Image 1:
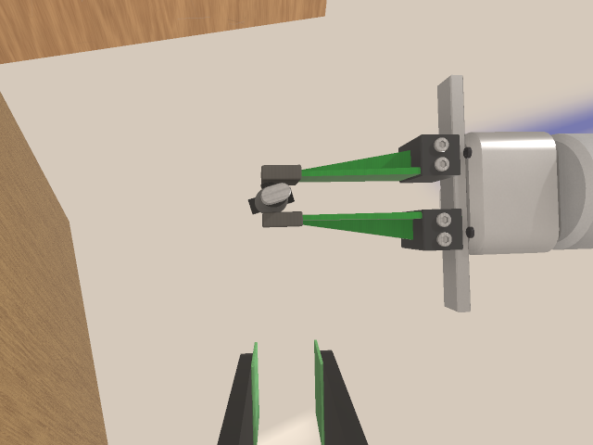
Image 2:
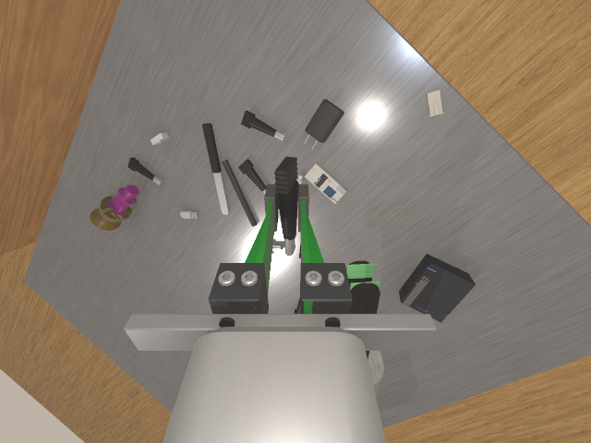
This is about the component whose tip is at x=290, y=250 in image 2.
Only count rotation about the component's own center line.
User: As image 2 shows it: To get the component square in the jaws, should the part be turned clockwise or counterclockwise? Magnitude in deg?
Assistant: 16° counterclockwise
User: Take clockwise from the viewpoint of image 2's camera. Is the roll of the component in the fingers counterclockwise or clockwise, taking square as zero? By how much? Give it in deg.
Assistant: 16° clockwise
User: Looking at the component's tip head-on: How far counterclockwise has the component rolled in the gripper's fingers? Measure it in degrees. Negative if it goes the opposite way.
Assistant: 16
